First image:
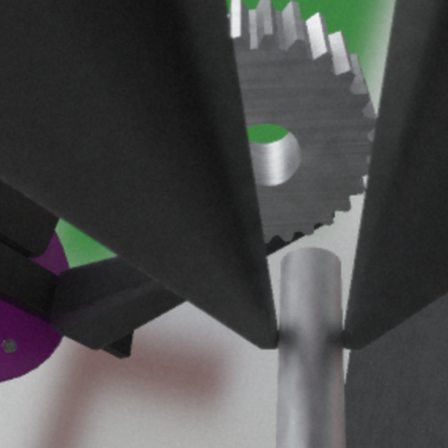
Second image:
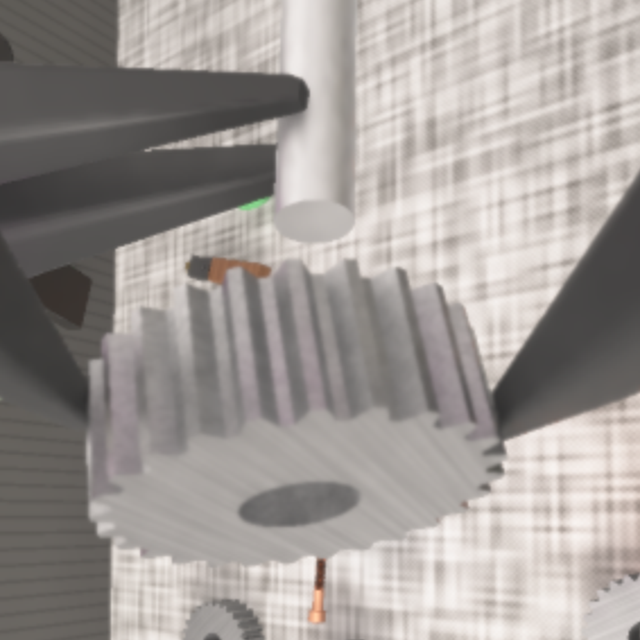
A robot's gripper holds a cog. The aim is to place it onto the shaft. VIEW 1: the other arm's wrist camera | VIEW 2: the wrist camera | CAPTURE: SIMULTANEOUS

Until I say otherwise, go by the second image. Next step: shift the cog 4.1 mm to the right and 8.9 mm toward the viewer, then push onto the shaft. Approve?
Not yet. That move goes the wrong way. Tilt the cog's rear end 9° to the left and 10° away from the viewer, pivoting on its leading end. Shift the cog 4.1 mm to the right and 8.9 mm away from the viewer. Then push it straight on.

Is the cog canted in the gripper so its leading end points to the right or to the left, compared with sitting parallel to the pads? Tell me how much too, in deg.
left, 9°
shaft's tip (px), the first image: [310, 265]
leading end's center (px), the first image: [266, 156]
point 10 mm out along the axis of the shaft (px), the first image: [310, 224]
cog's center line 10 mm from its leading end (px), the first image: [265, 131]
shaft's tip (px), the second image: [314, 222]
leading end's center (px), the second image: [281, 383]
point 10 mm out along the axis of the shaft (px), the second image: [313, 283]
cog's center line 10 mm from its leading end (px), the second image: [291, 451]
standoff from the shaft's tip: 28.9 mm
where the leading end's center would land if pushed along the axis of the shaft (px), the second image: [287, 187]
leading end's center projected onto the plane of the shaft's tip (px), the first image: [262, 265]

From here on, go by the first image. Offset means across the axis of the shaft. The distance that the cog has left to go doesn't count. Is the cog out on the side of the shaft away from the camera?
Yes

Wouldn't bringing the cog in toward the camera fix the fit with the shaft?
Yes
